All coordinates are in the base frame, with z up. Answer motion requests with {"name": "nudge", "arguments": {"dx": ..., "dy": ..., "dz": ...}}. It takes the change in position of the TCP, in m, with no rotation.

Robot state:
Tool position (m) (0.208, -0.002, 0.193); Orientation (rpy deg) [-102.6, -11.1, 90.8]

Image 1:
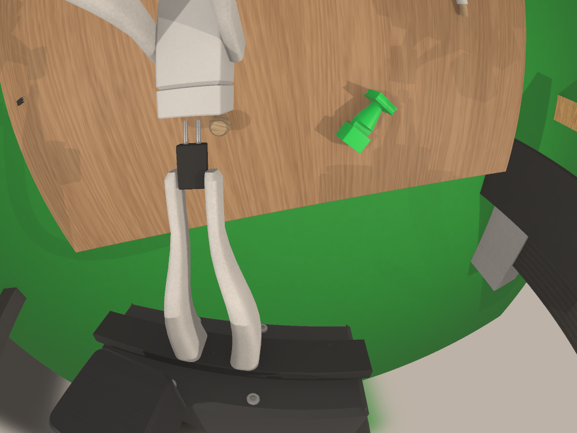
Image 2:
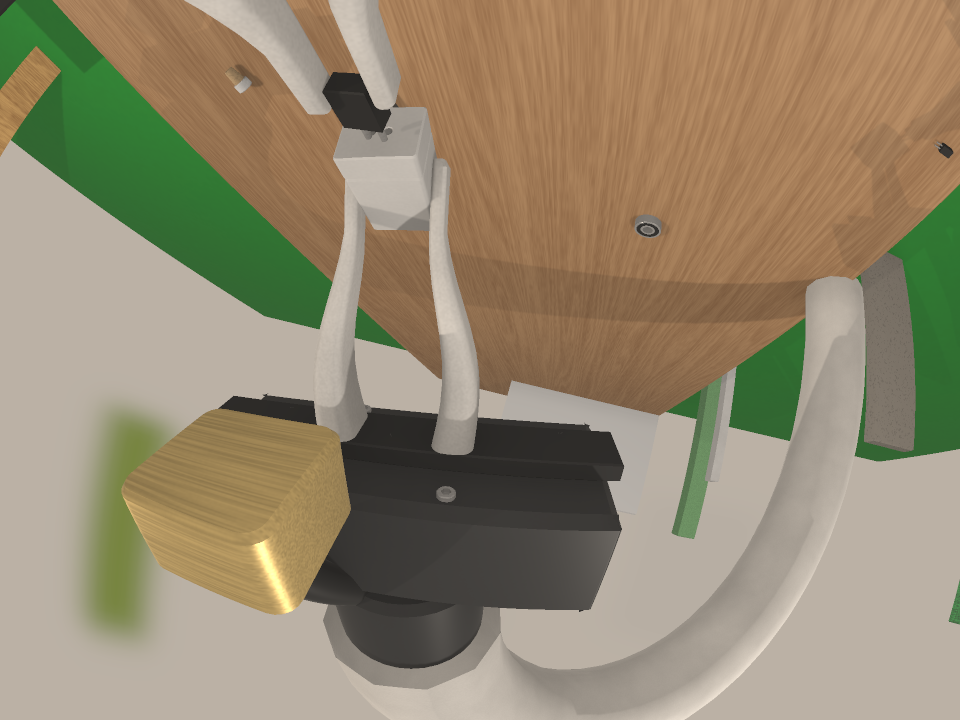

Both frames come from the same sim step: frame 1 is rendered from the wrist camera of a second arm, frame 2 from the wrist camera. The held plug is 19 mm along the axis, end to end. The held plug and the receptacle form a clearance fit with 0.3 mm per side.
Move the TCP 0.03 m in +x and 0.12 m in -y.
{"name": "nudge", "arguments": {"dx": 0.030, "dy": -0.120, "dz": 0.000}}
